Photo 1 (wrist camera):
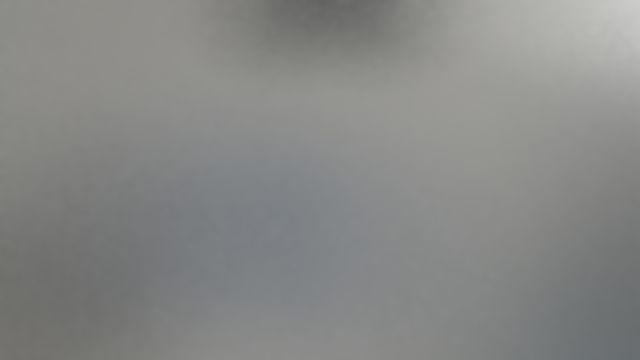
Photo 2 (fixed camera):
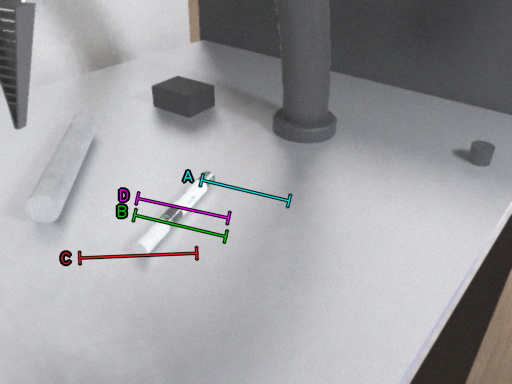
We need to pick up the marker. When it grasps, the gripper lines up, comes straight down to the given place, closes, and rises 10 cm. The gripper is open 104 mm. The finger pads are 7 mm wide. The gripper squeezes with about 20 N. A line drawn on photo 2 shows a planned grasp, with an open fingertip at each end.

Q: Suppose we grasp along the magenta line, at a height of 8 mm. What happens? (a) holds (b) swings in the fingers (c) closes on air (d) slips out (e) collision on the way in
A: a
